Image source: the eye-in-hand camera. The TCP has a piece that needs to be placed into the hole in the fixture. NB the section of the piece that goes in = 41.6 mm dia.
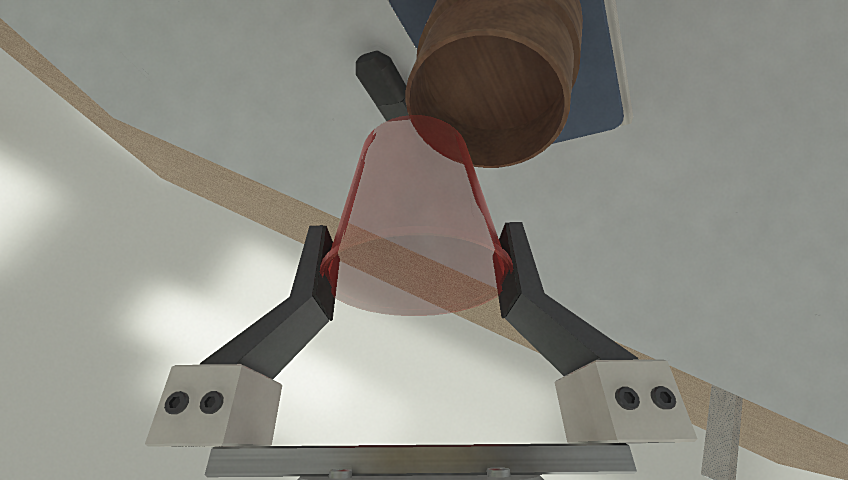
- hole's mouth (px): [482, 112]
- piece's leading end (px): [414, 158]
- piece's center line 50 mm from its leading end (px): [416, 272]
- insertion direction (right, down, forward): [0.27, -0.84, 0.46]
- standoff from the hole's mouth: 9.6 mm
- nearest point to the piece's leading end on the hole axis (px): [477, 131]
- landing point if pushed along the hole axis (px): [420, 141]
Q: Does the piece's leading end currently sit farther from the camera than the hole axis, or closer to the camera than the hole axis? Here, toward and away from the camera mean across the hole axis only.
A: farther
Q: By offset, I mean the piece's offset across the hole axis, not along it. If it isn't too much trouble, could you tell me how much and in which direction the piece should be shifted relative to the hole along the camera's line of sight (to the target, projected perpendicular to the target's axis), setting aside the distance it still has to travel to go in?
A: 22.7 mm toward the camera
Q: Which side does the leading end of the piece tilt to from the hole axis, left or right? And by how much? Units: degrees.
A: left, 15.5°
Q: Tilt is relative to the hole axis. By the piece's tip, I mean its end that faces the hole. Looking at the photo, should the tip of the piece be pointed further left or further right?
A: It should be pointed further right.
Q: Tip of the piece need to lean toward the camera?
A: Yes
